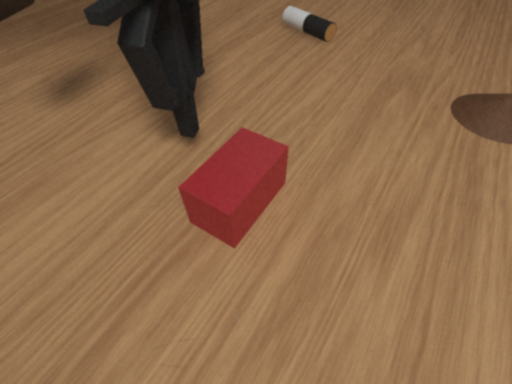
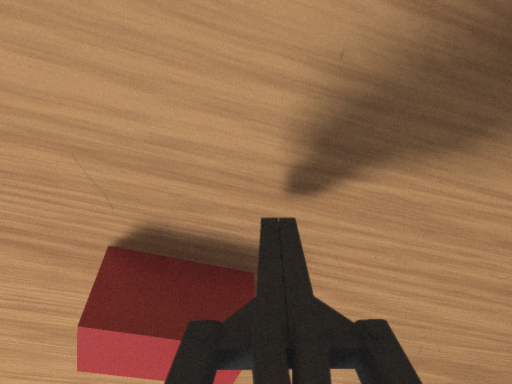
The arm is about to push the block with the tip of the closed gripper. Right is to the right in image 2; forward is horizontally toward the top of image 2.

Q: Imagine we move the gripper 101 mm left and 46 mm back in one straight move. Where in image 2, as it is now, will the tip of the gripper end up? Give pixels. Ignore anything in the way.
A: [25, 310]

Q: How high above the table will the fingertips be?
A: 16 mm

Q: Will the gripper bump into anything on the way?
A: Yes.
